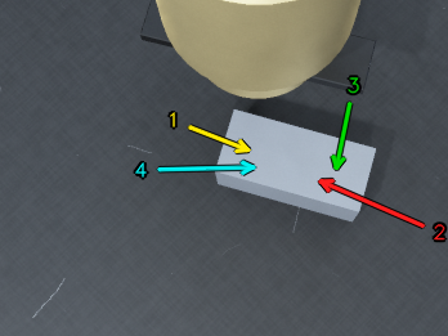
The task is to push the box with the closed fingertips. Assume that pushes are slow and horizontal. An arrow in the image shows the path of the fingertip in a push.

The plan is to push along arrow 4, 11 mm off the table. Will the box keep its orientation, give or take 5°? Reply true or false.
true
